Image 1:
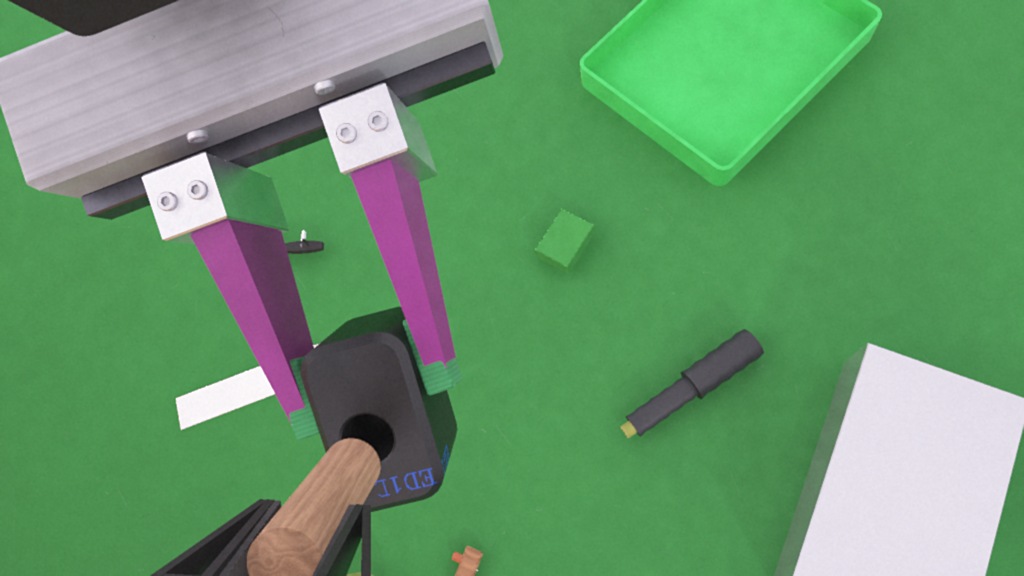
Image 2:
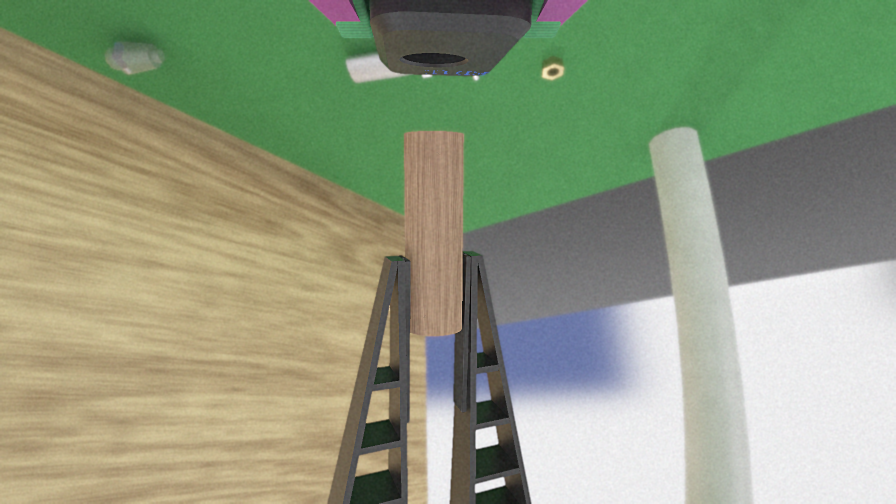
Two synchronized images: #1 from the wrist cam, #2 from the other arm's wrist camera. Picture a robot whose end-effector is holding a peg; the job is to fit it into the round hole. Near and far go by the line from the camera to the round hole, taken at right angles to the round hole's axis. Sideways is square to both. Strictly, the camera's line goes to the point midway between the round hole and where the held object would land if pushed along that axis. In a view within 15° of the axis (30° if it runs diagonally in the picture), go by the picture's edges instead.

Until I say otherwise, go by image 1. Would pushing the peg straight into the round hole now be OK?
Yes. It's lined up and straight, so push it straight in.
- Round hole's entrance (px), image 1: [367, 440]
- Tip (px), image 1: [352, 465]
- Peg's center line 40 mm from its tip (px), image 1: [290, 555]
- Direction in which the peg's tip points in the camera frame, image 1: [0.04, -0.13, 0.99]
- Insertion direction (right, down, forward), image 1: [0.04, -0.17, 0.98]
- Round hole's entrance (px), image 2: [434, 60]
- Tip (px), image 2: [433, 134]
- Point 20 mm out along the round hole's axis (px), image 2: [433, 158]
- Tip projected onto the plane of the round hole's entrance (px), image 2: [434, 60]
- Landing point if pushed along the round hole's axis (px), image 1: [367, 440]
